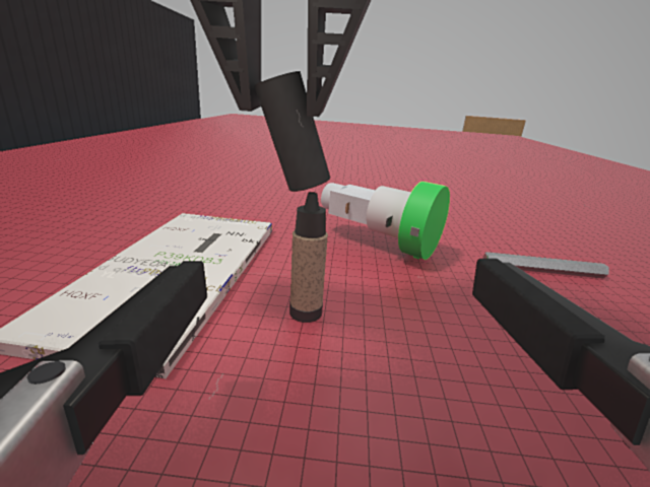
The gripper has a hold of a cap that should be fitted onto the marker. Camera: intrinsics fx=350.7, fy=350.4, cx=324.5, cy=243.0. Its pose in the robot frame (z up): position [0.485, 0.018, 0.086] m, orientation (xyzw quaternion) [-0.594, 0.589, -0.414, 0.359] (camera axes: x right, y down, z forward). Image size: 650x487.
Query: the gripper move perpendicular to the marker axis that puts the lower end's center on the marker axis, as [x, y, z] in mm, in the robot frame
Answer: [-1.7, -1.1, 0.0]

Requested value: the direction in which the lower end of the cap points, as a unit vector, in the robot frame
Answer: [-0.04, -0.34, -0.94]

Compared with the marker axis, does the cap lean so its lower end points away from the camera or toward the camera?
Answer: toward

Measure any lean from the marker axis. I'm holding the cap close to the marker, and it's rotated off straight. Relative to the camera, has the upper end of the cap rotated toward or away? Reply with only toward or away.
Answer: away

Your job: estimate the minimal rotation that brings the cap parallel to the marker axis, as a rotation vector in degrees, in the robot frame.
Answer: [20, -2, 0]

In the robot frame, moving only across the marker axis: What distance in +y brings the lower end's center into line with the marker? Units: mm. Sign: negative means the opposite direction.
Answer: -1.1

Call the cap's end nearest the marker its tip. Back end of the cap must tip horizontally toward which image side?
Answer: Right

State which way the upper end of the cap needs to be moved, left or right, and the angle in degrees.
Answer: Right, 20 degrees

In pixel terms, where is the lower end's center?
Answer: (310, 184)

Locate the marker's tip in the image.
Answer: (312, 193)

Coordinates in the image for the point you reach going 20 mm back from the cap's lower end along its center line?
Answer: (293, 132)

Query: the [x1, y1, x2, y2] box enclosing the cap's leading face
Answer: [289, 176, 330, 192]

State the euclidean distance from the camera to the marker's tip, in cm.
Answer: 13.7 cm

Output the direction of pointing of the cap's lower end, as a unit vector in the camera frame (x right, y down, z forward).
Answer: [0.28, 0.89, 0.36]

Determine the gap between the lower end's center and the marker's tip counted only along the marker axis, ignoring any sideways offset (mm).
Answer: 3.0

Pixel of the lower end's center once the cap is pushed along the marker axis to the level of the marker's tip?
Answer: (309, 191)

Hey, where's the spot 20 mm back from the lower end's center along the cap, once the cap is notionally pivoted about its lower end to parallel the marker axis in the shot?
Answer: (312, 130)

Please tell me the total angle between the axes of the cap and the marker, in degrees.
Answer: 20

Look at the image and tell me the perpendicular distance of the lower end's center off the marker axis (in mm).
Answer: 2.0
